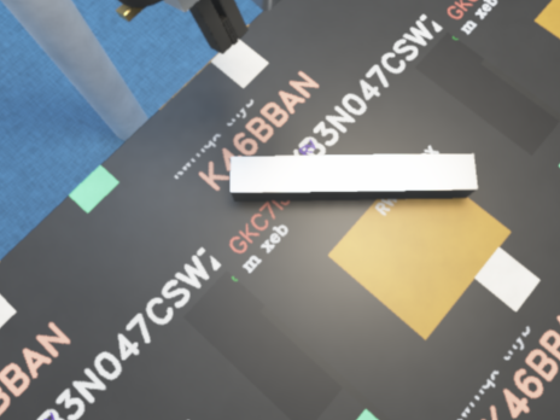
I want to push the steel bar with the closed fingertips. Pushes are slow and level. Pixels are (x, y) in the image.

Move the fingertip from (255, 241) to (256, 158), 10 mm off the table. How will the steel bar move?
It slides, and turns clockwise by about 25° (seen from above).
